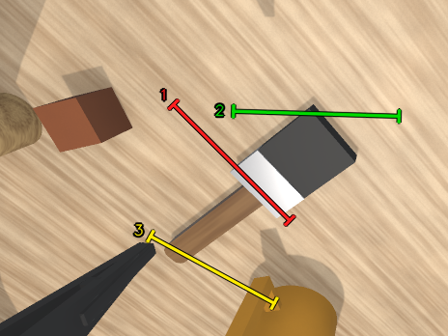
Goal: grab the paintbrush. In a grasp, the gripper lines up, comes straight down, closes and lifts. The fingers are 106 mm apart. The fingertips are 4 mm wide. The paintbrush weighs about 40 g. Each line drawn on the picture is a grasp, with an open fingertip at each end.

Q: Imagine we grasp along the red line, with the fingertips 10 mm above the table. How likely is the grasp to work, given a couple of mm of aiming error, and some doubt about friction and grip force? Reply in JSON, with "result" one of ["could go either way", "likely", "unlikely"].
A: {"result": "likely"}
